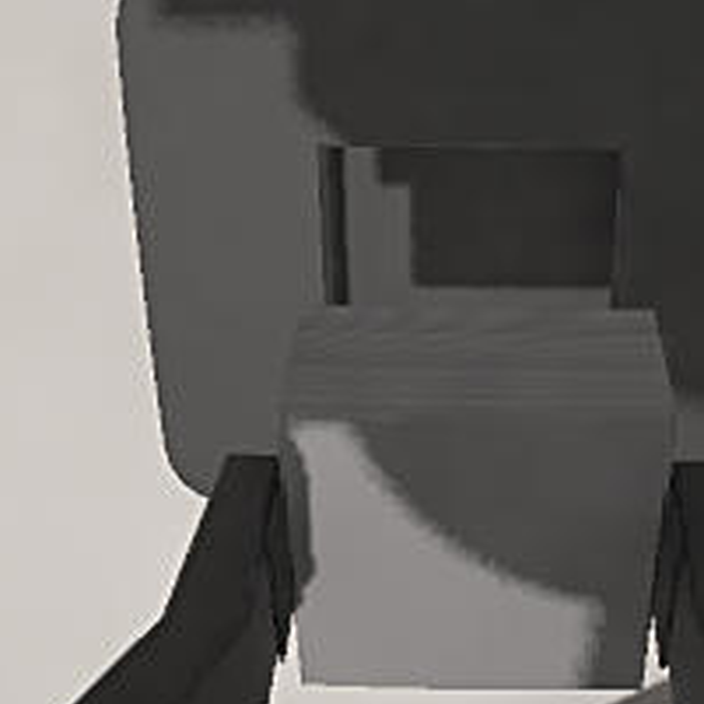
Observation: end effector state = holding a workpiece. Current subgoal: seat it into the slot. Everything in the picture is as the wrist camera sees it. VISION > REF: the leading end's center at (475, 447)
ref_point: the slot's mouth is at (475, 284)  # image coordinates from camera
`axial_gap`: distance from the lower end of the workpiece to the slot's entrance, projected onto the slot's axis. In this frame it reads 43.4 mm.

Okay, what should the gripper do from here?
It's lined up and straight, so slide it straight in.
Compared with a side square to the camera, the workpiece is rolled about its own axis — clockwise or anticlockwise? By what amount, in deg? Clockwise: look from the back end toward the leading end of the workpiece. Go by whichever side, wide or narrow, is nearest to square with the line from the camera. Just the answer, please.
0°
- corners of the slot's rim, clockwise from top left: (326, 149), (627, 153), (610, 403), (337, 400)
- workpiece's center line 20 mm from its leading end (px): (473, 550)
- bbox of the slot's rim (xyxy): [326, 149, 627, 403]
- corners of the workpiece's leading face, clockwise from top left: (306, 306), (647, 311), (623, 566), (324, 562)
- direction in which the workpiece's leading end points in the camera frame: [0.01, -0.40, 0.91]
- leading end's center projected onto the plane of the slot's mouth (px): (477, 281)
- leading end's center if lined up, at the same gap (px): (473, 450)
